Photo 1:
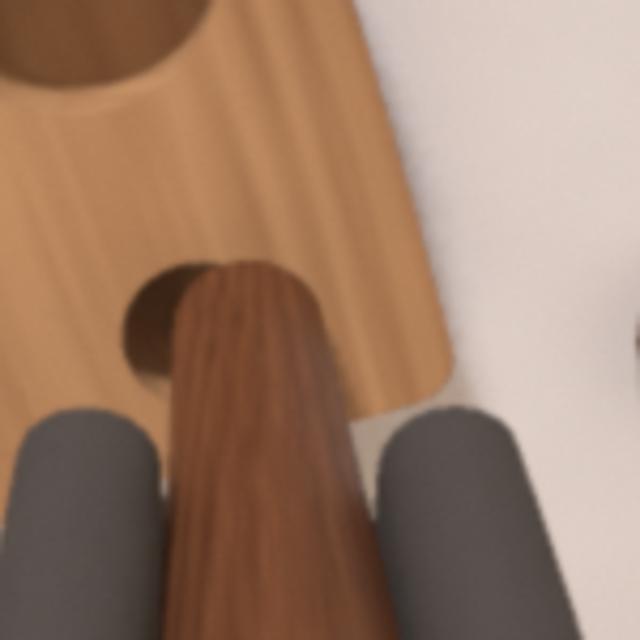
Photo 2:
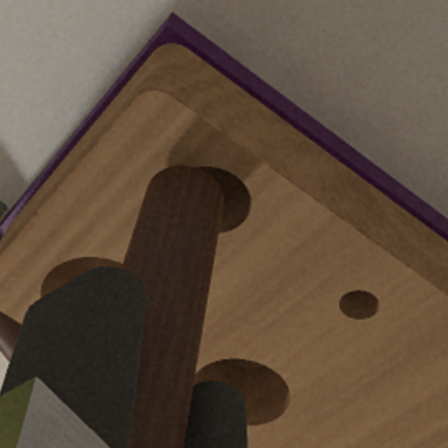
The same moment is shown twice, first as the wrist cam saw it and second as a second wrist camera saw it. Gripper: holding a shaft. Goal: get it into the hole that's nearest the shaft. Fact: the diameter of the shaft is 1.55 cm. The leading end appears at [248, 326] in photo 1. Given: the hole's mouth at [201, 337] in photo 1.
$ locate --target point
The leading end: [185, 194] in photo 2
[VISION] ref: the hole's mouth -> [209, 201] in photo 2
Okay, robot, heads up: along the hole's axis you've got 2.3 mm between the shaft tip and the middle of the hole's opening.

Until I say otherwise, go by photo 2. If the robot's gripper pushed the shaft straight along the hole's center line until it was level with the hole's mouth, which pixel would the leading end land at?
[187, 187]

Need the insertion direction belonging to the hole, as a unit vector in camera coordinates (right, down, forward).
[0.14, -0.50, 0.86]

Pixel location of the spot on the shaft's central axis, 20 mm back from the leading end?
[169, 262]

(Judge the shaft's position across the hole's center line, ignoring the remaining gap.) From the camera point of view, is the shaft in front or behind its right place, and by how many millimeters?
In front, 2.1 mm

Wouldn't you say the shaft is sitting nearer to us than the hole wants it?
Yes

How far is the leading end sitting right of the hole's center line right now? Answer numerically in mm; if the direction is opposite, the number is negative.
-4.9

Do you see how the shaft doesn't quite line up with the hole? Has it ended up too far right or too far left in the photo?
It's ended up too far left.

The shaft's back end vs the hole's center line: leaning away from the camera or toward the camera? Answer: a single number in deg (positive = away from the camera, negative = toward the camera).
0.0

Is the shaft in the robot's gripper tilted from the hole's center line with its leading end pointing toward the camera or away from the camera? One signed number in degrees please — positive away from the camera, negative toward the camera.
0.0

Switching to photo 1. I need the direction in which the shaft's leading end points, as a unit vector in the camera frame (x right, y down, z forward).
[0.00, -0.53, 0.85]

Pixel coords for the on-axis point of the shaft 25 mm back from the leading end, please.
[258, 430]

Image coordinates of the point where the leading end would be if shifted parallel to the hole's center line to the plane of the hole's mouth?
[248, 319]

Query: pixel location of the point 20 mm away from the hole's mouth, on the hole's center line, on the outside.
[201, 417]

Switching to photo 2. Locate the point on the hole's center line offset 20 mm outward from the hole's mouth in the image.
[196, 268]
